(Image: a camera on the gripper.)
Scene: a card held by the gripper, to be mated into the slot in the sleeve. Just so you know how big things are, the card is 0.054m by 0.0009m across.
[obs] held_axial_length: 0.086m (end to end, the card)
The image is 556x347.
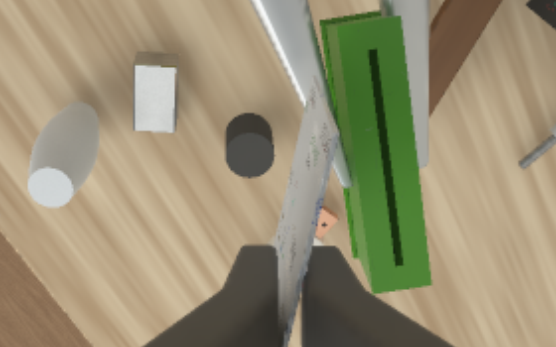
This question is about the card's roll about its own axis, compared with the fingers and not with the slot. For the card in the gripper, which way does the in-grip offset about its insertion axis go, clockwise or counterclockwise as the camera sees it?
clockwise
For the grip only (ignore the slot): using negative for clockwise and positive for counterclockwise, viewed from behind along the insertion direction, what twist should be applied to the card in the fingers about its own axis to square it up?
11°
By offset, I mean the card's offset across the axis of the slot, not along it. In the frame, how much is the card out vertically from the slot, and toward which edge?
5.1 mm, toward the bottom edge
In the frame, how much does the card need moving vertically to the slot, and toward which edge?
5.1 mm, toward the top edge
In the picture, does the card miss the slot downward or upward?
It misses downward in the picture.
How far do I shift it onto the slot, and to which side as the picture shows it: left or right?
24.1 mm to the right
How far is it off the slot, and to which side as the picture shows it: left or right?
24.1 mm to the left
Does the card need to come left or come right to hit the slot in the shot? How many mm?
Right, 24.1 mm
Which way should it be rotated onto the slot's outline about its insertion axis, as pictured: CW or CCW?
CCW
